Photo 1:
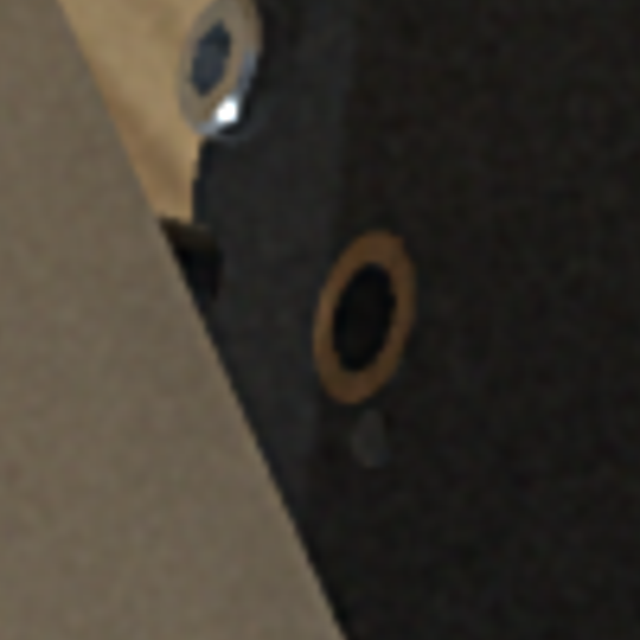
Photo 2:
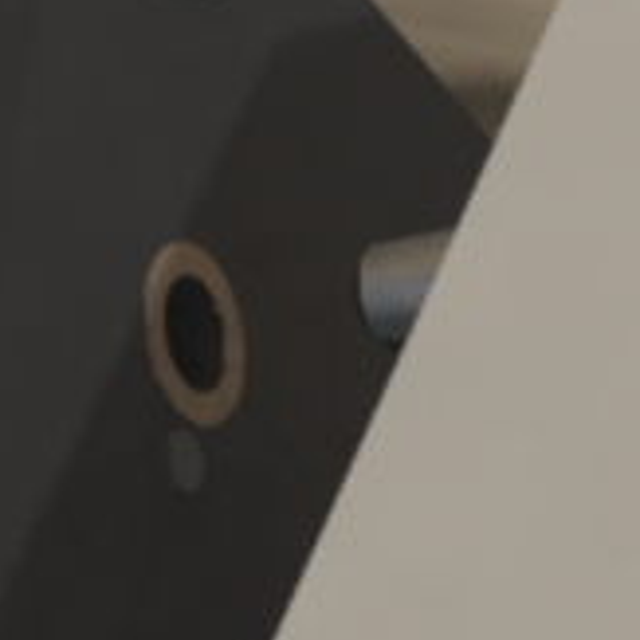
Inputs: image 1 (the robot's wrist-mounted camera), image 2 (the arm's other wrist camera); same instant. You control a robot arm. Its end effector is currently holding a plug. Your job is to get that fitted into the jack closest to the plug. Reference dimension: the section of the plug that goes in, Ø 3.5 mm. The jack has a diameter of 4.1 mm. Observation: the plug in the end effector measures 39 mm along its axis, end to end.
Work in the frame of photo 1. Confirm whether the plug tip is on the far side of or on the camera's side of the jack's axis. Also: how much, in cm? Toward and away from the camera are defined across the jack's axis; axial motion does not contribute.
0.00 cm
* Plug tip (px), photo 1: (205, 276)
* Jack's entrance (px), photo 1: (363, 317)
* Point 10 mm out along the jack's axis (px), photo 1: (116, 259)
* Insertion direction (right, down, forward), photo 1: [0.92, 0.21, 0.32]
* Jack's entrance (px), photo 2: (194, 333)
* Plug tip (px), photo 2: (371, 299)
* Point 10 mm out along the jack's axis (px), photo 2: (467, 282)
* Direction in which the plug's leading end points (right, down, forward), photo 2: [-0.94, 0.17, 0.29]
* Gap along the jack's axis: 0.65 cm
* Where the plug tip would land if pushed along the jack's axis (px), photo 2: (196, 332)
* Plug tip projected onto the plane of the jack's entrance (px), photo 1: (364, 314)
